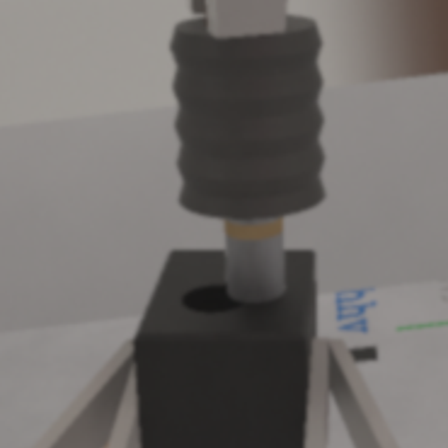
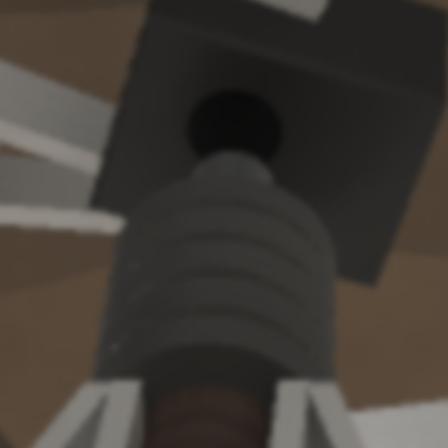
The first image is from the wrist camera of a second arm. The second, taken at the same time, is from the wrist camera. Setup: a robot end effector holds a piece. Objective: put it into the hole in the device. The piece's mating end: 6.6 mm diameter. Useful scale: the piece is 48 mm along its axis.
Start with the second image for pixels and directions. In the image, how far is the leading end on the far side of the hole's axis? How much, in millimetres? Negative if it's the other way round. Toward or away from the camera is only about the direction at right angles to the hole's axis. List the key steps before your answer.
The second image: leading end at [231, 186], hole at [234, 131]
The first image: leading end at [256, 291], hole at [214, 298]
Let g be the gap along the axis, d the offset away from the second image's camera, and s the offset to the right in the second image
s ≈ 0.5 mm
In the second image it looks 4.3 mm out along the axis: 0.51 g + 0.86 d = 4.3
In the first image it looks 0.5 mm out along the axis: 0.91 g - 0.01 d + 0.42 s = 0.5
Solving: g = 0.4 mm, d = 4.8 mm
Answer: 4.8
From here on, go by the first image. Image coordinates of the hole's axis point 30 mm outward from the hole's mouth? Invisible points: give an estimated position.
[202, 39]
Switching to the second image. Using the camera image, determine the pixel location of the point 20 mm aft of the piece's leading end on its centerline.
[218, 338]
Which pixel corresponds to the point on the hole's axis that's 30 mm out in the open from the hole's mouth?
[192, 365]
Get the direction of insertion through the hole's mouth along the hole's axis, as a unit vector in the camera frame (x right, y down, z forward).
[-0.01, -0.47, 0.88]
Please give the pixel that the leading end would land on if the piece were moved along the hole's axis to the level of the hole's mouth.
[232, 184]
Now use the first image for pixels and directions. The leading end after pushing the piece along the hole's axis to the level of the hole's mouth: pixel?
[256, 294]
